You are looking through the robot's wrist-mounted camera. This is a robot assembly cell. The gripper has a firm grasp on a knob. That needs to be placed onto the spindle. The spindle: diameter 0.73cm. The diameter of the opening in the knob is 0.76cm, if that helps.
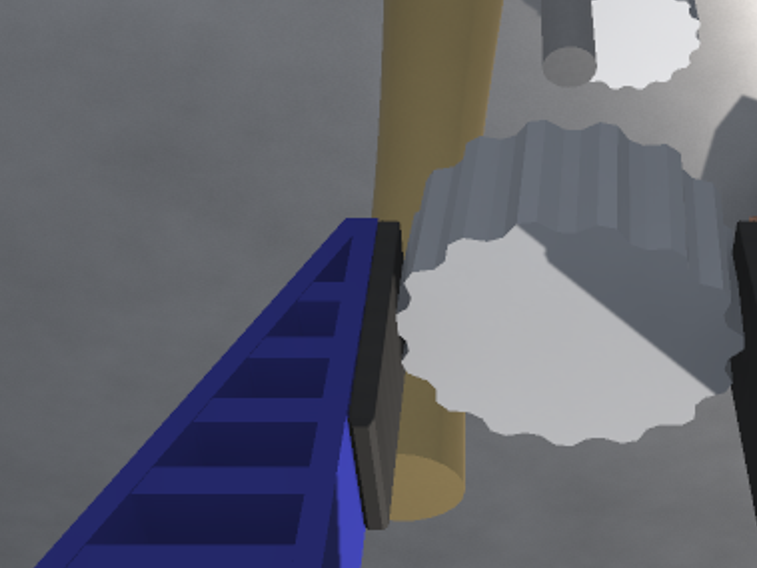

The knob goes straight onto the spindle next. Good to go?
No. Swing the knob's back end 4.5° right and 3.4° to the far side, pivoting on its leading end. Shift the knob 1 mm right. Then guide it straight on.
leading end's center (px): [571, 238]
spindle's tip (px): [569, 67]
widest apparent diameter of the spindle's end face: 54 px
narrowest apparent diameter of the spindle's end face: 40 px
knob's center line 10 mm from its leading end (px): [566, 312]
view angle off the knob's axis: 48.0°
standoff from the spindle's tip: 29 mm
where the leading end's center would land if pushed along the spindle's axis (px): [562, 65]
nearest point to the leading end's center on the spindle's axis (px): [579, 240]
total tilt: 5.6°
